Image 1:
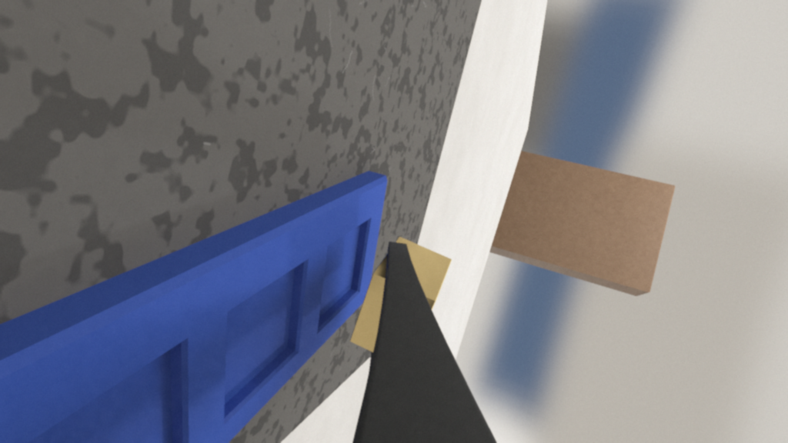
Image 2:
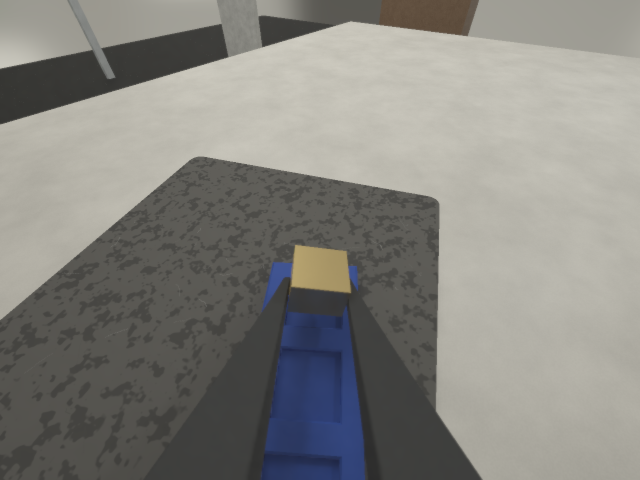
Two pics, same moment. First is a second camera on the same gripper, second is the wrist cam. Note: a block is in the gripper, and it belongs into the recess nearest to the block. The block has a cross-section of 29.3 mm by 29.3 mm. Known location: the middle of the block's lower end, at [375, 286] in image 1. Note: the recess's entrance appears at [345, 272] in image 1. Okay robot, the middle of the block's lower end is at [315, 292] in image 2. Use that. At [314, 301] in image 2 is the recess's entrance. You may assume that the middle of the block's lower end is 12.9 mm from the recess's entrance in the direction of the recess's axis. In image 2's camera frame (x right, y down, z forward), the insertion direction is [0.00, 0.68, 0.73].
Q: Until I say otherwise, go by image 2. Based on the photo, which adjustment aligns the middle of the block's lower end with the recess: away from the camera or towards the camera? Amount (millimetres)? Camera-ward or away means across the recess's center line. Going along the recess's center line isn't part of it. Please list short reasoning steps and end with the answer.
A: Image 2: leading end at [315, 292], recess at [314, 301]
Image 1: leading end at [375, 286], recess at [345, 272]
Let g be the gap along the axis, d the offset away from image 2's camera, and s the offset to the right in image 2
s ≈ 0.3 mm
In image 2 it looks 5.1 mm out along the axis: 0.51 g + 0.86 d = 5.1
In image 1 it looks 11.6 mm out along the axis: 0.93 g + 0.29 d + 0.21 s = 11.6
Solving: g = 13.0 mm, d = -1.8 mm
=> Away, 1.8 mm
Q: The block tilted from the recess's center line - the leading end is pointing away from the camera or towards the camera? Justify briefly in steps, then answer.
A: If it were straight, the block would be seen about 32° from end-on
It's seen about 38° from end-on
Its tail end leans 38 - 32 = 6° away from the camera, so its leading end points towards the camera
=> Towards
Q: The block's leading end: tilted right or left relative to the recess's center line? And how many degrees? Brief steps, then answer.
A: Leading end at [315, 292]
20 mm back along its center line: [320, 268]
If it were straight, that would be at [314, 271]
The difference has a component of 6.6 px right
At about 1.92 px/mm, that's 6.6 / 1.92 = 3.4 mm
Its tail end leans asin(3.4 / 20) = 10° that way, so its leading end points left
=> Left, 10°
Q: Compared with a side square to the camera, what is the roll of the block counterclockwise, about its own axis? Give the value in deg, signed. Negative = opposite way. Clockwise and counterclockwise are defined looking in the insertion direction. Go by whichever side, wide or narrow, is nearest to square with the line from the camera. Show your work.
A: Across its leading end, its midline runs from [289, 289] to [340, 294]
Square to the camera, that would run from [290, 285] to [339, 298]
So it's rolled about 11° counterclockwise
=> 11
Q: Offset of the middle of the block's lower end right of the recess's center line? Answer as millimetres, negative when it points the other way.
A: 0.3
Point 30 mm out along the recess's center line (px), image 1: [421, 299]
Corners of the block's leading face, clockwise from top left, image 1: [399, 236], [377, 296], [349, 341], [373, 273]
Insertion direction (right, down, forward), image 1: [-0.92, -0.27, 0.29]
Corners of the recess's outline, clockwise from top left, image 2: [292, 278], [341, 280], [341, 328], [284, 324]
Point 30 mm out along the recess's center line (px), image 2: [314, 271]
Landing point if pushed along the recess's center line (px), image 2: [315, 303]
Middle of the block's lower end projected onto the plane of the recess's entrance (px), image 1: [343, 275]
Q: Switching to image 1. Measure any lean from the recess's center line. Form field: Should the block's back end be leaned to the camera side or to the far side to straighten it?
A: The back end should be leaned 10° to the camera side.
